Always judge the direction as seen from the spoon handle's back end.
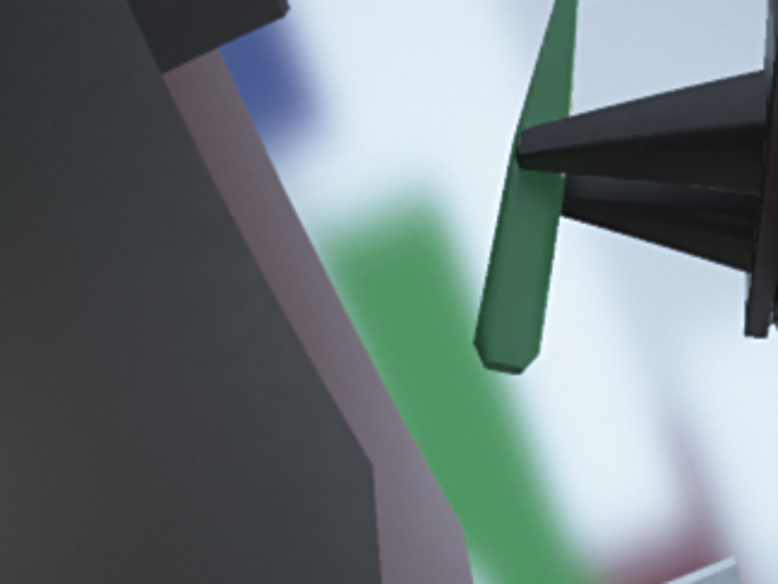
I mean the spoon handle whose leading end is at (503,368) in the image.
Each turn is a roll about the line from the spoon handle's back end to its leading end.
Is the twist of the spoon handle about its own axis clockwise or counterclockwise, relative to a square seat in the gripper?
counterclockwise
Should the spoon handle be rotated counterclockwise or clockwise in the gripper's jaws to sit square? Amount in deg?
clockwise, 19°
